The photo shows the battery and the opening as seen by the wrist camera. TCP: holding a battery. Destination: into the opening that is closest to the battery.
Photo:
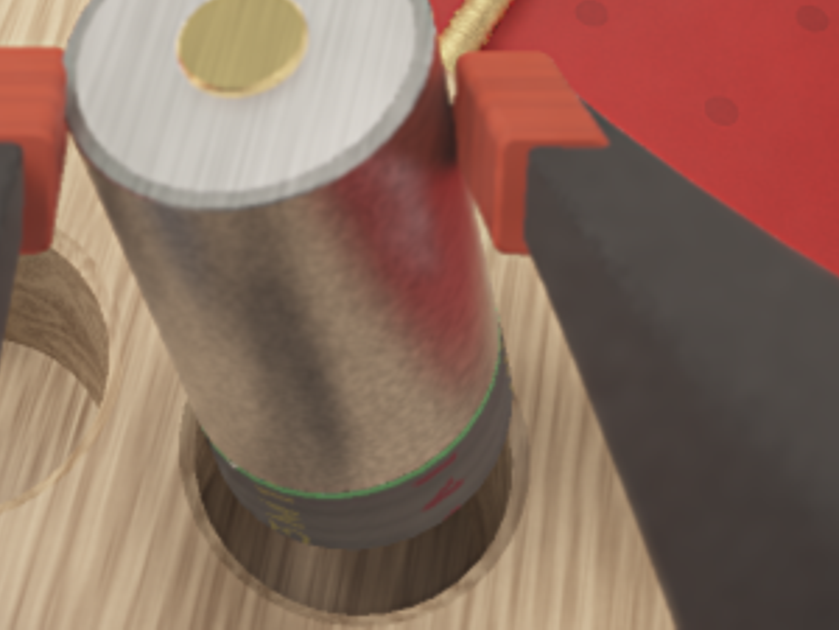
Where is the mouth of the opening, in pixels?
(355, 445)

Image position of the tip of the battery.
(360, 401)

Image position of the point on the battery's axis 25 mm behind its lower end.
(318, 274)

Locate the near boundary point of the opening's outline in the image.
(323, 604)

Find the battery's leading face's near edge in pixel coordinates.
(329, 550)

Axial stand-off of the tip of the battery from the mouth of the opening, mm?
8 mm

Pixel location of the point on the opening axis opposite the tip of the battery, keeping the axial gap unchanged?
(362, 411)

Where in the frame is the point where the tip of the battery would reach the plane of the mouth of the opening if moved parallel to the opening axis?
(353, 435)

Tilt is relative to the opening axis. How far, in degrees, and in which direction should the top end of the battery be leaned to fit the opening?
15° to the right

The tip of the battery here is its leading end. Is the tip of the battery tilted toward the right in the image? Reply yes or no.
yes

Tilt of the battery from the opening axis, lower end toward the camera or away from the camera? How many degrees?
toward, 1°

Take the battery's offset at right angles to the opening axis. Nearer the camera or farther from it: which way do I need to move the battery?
Nearer the camera.

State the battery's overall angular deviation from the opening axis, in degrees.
15°
